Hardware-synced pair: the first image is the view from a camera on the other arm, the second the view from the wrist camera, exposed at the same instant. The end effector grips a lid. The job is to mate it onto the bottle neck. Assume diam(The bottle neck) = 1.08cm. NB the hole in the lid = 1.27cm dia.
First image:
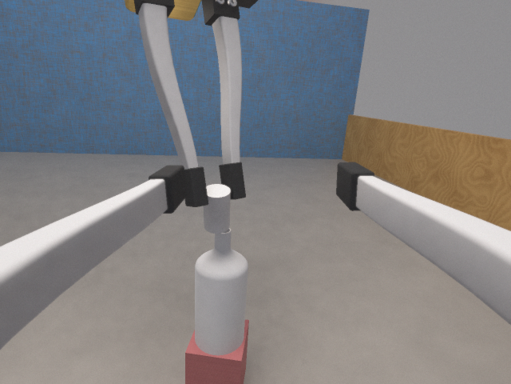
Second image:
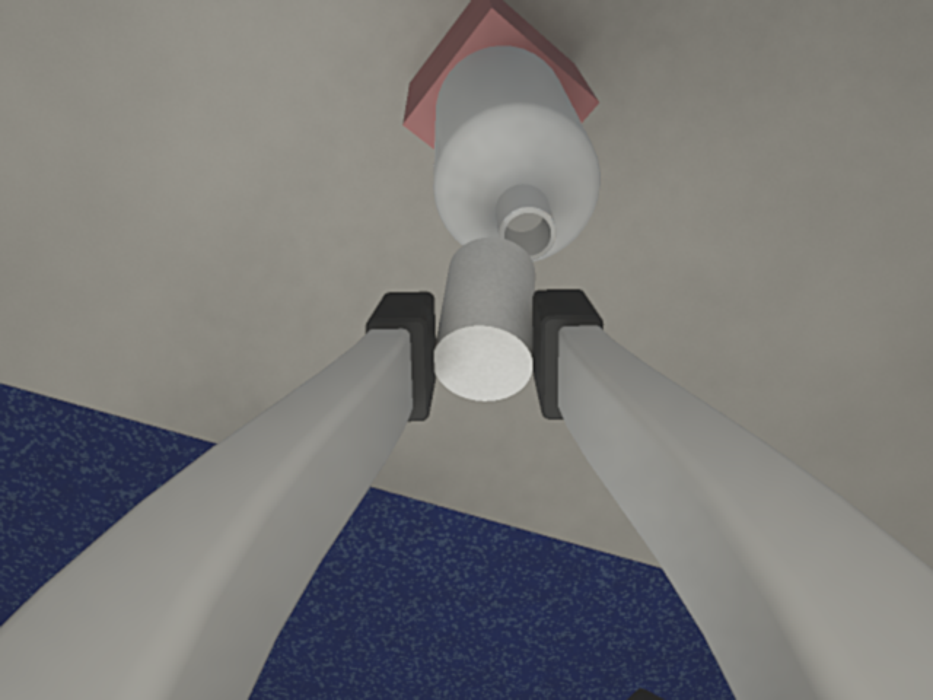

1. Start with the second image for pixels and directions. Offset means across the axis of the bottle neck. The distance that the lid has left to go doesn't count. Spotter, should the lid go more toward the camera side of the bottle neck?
Yes
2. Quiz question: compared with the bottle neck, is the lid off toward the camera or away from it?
Away from it
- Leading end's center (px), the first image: [216, 226]
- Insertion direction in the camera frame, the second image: [-0.02, -0.52, 0.86]
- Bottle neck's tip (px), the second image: [527, 234]
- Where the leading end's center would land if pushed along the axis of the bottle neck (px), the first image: [216, 235]
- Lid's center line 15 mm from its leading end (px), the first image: [216, 205]
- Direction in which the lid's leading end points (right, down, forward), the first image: [-0.06, 0.88, 0.47]
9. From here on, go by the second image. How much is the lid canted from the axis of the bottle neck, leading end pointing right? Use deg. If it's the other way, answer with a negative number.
8
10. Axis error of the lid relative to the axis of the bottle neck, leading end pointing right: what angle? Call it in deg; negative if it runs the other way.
8
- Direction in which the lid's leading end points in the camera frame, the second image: [0.08, -0.65, 0.76]
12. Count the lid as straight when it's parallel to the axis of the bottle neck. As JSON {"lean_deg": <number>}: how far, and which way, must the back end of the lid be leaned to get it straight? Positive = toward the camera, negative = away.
{"lean_deg": 8}
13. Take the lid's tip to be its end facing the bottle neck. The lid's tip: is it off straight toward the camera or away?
Toward, by 8°.
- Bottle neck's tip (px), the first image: [223, 229]
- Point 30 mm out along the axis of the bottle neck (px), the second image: [544, 311]
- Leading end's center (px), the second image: [491, 273]
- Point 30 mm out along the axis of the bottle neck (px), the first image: [224, 185]
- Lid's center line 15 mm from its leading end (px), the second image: [486, 324]
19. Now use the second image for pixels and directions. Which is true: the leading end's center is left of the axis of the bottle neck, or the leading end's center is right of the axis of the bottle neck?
Left
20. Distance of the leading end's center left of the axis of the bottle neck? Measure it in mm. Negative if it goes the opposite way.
7.7
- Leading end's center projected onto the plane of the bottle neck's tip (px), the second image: [490, 259]
